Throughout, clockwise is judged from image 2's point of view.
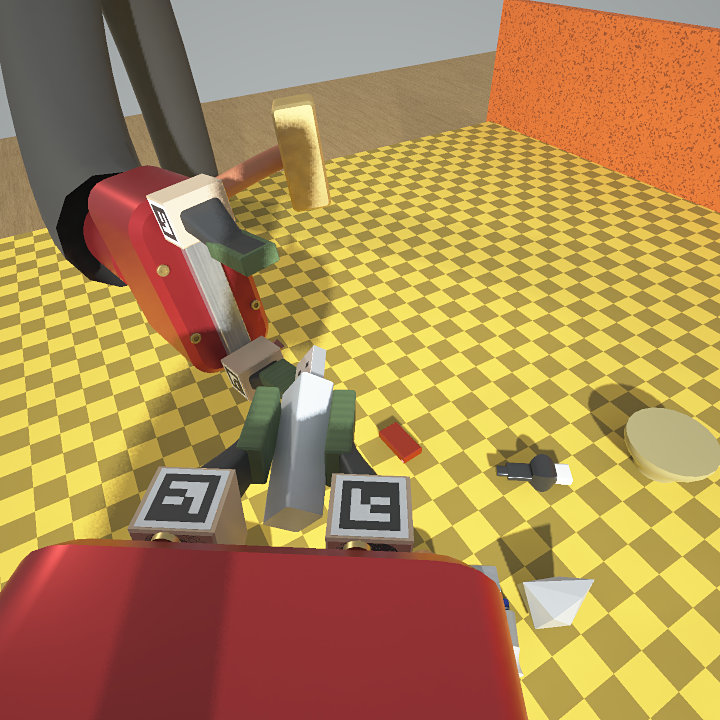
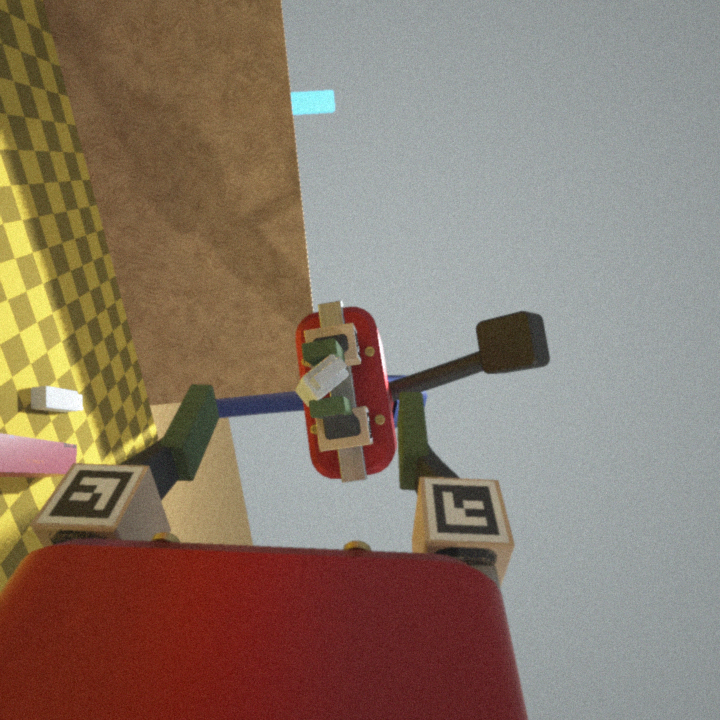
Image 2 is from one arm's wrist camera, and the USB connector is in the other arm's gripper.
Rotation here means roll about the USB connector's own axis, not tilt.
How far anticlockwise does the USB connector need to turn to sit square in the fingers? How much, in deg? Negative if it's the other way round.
-32
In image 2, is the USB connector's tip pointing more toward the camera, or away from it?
toward
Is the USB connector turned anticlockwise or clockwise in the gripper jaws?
anticlockwise
